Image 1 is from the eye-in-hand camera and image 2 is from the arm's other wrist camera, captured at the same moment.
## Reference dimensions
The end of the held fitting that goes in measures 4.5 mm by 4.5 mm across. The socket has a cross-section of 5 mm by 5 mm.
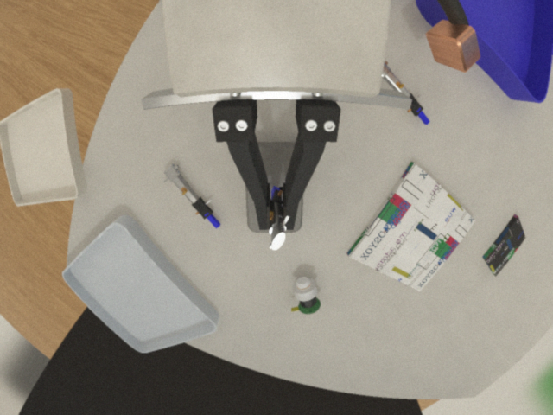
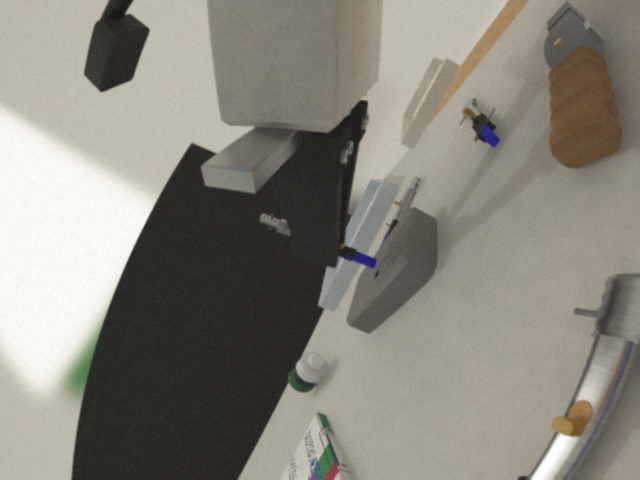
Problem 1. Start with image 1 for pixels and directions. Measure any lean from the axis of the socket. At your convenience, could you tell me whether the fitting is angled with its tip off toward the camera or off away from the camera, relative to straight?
Toward

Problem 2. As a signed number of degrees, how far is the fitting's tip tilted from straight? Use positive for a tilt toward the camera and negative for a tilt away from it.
+5°

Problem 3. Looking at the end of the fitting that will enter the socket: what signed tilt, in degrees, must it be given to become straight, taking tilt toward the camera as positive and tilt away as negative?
-5°

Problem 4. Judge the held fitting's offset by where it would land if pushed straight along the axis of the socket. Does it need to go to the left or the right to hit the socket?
right

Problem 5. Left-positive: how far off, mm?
5.3 mm

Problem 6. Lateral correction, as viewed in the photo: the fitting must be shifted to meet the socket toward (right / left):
Right

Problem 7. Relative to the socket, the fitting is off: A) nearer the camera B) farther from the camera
A

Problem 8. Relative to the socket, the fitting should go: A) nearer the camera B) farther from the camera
B
